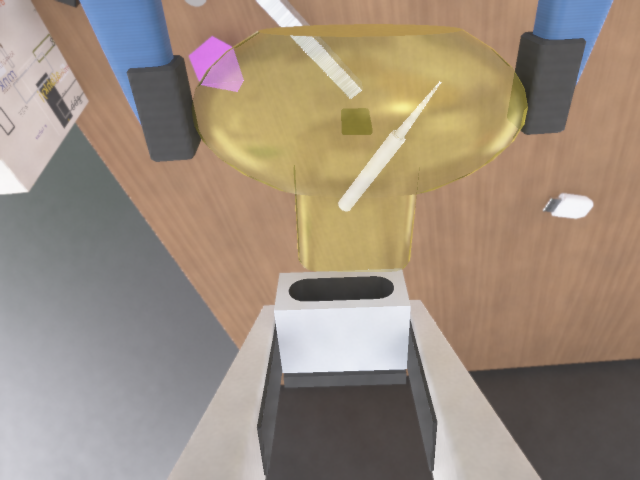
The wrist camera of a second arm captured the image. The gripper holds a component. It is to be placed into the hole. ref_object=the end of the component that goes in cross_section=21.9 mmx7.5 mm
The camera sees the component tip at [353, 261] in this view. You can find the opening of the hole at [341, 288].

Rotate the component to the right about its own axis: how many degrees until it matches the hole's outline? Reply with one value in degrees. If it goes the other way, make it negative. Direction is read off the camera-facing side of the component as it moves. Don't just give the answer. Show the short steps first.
Across its tip, its midline runs from [301, 261] to [406, 261]
Matched to the hole, that would run from [301, 261] to [405, 260]
So it's rolled about 1° to the left
=> 1
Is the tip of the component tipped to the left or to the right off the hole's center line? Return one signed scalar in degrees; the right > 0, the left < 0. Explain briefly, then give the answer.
Tip at [353, 261]
30 mm back along its center line: [357, 109]
If it were straight, that would be at [350, 108]
The difference has a component of 6.9 px to the right
At about 6.15 px/mm, that's 6.9 / 6.15 = 1.1 mm
Its rear end leans asin(1.1 / 30) = 2° that way, so its tip points to the left
=> -2
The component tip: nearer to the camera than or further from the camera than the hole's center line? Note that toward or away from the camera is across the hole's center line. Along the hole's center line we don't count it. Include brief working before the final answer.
Tip at [353, 261], hole at [341, 288]
Gap along the axis ≈ 8.7 mm
Pushed straight in, it lands at [354, 295]
Its miss has a component of 7.8 px nearer to the camera
Scale that way ≈ 2.94 px/mm
Offset = 7.8 / 2.94 = 2.7 mm
=> nearer
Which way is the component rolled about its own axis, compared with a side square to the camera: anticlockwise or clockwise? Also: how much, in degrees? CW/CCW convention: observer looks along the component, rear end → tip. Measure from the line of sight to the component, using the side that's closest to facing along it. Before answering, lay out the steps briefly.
Across its tip, its midline runs from [301, 261] to [406, 261]
Square to the camera, that would run from [302, 259] to [406, 262]
So it's rolled about 2° anticlockwise
=> anticlockwise, 2 deg
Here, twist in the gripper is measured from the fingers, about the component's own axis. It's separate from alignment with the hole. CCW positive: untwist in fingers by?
+5°
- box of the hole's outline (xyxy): [288, 276, 394, 301]
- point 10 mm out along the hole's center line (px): [339, 248]
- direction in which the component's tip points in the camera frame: [0.01, 0.84, 0.54]
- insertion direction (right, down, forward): [0.05, 0.84, 0.53]
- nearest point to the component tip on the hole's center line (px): [339, 254]
